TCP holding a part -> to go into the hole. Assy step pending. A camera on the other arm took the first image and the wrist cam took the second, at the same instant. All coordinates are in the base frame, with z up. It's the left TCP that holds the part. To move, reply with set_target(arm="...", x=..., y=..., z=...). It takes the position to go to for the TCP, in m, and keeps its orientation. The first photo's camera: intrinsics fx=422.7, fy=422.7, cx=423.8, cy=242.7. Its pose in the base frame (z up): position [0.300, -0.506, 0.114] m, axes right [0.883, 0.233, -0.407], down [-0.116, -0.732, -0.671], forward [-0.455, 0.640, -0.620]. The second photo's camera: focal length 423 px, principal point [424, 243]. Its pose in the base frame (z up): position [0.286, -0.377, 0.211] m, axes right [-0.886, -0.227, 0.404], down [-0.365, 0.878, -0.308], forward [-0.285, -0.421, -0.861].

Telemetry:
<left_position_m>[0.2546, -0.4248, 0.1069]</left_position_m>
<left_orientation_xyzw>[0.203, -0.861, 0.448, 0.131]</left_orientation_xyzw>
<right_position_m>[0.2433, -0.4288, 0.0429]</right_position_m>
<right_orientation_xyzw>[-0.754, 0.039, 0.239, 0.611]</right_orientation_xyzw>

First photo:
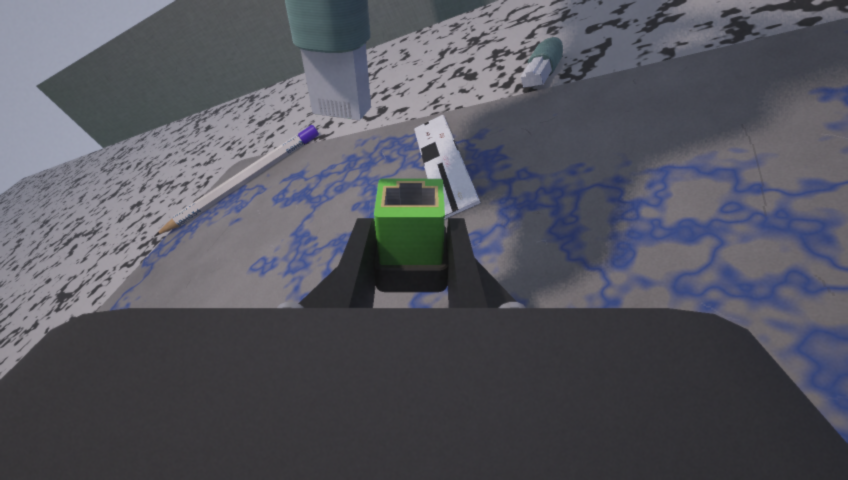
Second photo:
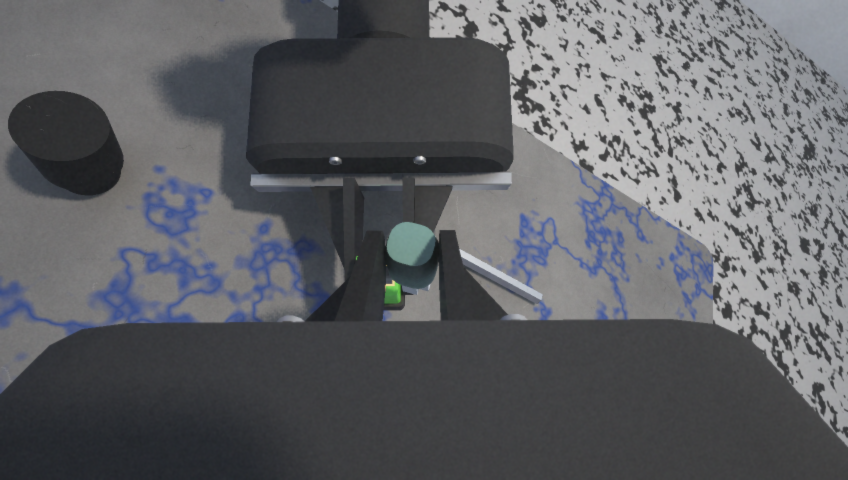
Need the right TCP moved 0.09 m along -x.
set_target(arm="right", x=0.1533, y=-0.4288, z=0.0429)

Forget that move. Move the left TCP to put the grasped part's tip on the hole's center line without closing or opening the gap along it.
set_target(arm="left", x=0.2696, y=-0.4273, z=0.1008)

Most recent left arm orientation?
[0.203, -0.861, 0.448, 0.131]
